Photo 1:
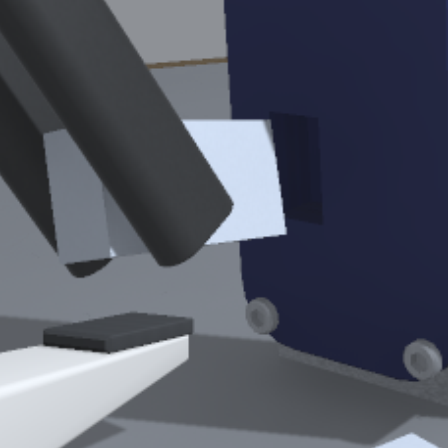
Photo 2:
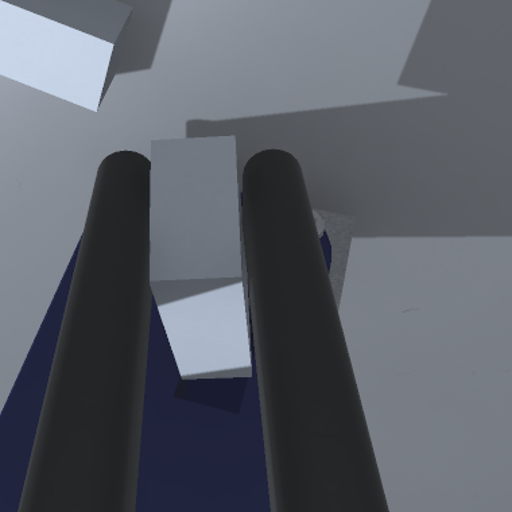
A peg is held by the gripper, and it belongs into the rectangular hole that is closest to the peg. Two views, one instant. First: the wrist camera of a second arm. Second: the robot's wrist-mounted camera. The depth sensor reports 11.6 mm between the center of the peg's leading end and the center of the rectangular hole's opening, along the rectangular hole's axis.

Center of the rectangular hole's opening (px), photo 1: (295,168)
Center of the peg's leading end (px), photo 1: (253,181)
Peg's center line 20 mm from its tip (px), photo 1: (165,187)
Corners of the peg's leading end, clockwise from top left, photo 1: (221,130), (270,119), (286,234), (237,241)
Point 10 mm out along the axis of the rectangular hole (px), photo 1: (256,182)
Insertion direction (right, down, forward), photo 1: [0.64, -0.23, 0.73]
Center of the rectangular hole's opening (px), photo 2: (220,353)
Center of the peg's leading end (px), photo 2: (215,317)
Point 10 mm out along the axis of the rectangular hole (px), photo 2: (221,320)
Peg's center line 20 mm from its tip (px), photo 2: (205,265)
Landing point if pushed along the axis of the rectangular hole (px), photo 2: (214,355)
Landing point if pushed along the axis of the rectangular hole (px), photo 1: (299,164)
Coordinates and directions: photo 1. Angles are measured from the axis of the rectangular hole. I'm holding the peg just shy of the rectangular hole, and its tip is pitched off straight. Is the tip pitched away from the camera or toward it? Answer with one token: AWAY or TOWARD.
AWAY
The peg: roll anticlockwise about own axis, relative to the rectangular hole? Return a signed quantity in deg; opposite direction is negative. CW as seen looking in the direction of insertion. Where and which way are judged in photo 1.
16
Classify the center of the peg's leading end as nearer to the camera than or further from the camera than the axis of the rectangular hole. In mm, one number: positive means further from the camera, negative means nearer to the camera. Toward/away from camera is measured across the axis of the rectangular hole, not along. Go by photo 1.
-1
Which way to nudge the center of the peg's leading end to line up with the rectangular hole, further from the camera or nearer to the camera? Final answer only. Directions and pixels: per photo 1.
Further
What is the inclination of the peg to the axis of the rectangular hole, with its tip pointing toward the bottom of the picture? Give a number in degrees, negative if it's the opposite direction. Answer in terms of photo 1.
10
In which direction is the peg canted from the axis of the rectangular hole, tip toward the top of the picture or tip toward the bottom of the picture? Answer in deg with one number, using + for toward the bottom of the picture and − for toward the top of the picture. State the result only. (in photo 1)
10
